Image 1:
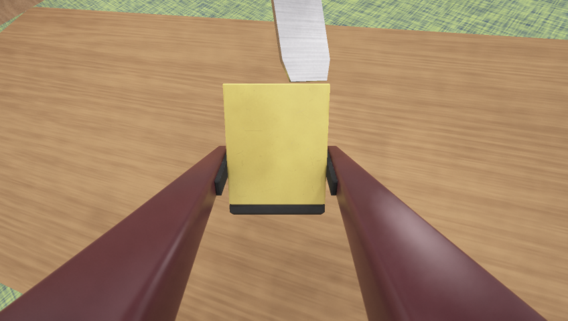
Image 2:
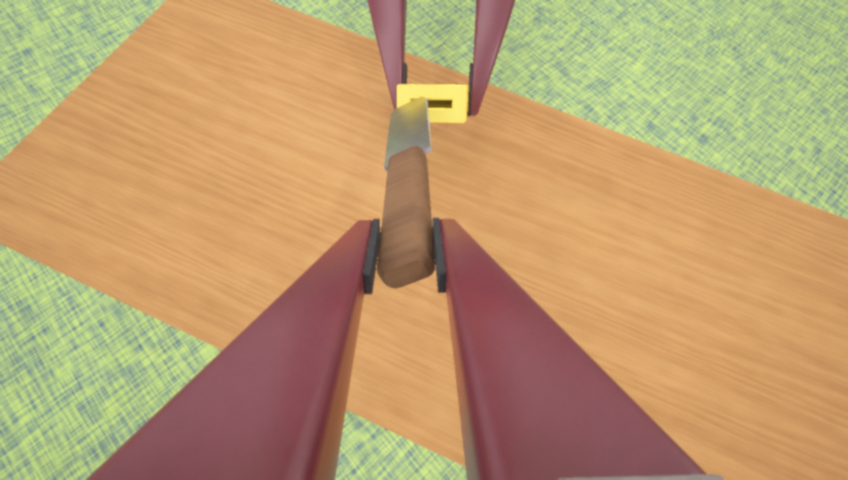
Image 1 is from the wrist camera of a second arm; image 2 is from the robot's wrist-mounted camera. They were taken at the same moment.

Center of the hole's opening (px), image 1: (276, 83)
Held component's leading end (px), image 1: (308, 81)
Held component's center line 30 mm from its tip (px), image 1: (297, 2)
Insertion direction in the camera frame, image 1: [0.00, 0.96, 0.26]
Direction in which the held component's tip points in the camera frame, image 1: [0.15, 0.99, 0.02]
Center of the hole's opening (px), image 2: (431, 104)
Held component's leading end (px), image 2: (408, 103)
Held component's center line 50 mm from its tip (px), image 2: (408, 137)
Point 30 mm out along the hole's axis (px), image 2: (424, 107)
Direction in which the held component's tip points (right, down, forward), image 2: [-0.02, -0.57, 0.82]
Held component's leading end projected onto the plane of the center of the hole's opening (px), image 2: (409, 103)
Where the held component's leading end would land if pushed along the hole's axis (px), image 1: (308, 83)

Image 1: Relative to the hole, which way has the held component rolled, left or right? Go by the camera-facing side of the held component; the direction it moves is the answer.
Right

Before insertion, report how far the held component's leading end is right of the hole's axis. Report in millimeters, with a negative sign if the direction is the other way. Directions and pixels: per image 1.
12

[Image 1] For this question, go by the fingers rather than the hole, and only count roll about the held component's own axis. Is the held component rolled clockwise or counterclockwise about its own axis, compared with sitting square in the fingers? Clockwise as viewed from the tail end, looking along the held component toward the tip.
Counterclockwise

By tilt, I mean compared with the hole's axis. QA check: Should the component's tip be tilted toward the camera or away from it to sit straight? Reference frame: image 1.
The tip should be tilted 13.9° away from the camera.

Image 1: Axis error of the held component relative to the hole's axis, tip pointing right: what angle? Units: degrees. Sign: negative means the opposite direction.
8.9

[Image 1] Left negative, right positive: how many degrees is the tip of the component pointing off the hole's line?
8.9°

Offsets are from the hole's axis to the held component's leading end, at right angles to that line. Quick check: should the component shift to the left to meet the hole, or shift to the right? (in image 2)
It should shift to the right.
